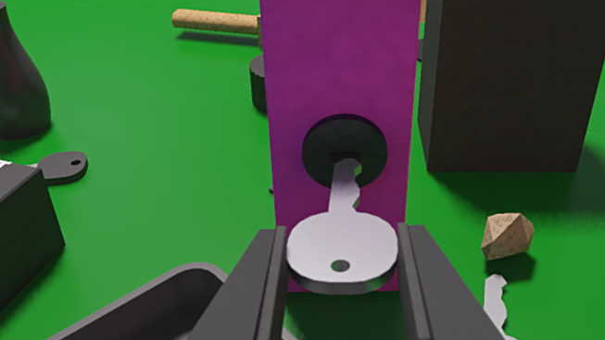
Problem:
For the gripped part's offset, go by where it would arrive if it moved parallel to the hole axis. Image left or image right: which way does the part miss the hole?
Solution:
Image right

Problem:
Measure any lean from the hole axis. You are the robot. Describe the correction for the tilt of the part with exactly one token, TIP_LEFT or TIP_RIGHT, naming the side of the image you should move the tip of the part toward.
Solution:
TIP_LEFT

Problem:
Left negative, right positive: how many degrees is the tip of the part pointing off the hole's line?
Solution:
3.7°

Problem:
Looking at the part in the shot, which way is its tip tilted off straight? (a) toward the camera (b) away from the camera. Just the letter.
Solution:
b

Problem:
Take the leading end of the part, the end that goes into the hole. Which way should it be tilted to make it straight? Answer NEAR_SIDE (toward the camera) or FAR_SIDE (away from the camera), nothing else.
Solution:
NEAR_SIDE

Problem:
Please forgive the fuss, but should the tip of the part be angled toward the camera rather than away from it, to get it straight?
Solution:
Yes
